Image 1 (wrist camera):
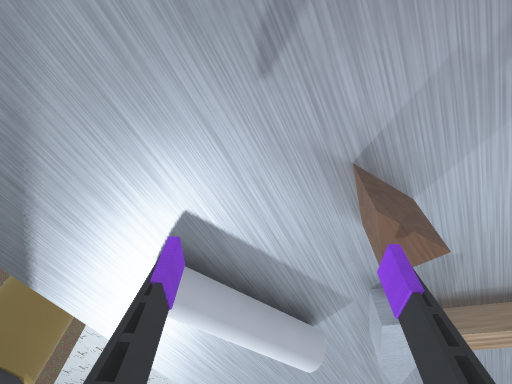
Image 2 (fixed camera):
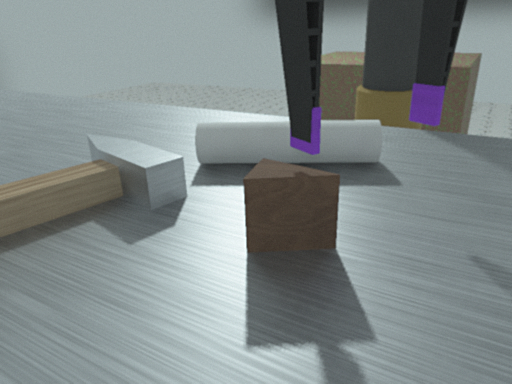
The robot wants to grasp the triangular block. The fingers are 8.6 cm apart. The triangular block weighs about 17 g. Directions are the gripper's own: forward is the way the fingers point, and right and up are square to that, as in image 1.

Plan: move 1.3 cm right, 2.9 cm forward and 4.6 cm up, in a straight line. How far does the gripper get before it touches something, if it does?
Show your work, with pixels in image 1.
Path of the gripper's tip: [281, 254] to [316, 128]
Height above the table: 5.0 cm to 2.0 cm
After 1.8 cm, a finger hits the triangular block at [394, 220].
Answer: About 1.8 cm

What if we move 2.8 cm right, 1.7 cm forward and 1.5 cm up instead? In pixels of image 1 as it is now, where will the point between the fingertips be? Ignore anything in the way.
[345, 205]

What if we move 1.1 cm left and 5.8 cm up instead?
[258, 127]

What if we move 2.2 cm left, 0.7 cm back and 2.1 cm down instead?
[230, 296]
